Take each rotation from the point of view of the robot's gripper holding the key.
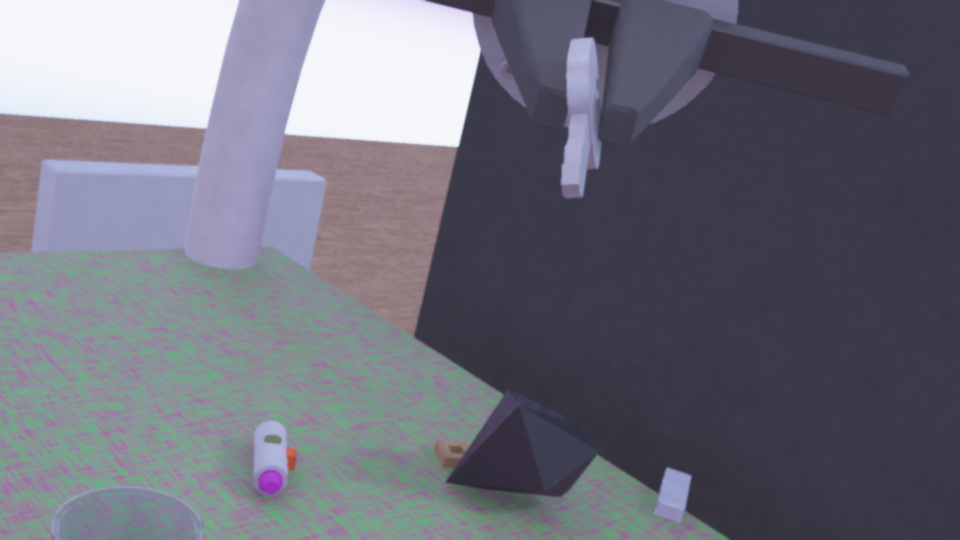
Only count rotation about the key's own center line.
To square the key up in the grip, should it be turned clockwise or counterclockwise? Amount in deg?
19° counterclockwise

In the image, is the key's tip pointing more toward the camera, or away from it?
Toward

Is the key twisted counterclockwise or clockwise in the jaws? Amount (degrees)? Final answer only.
19° clockwise
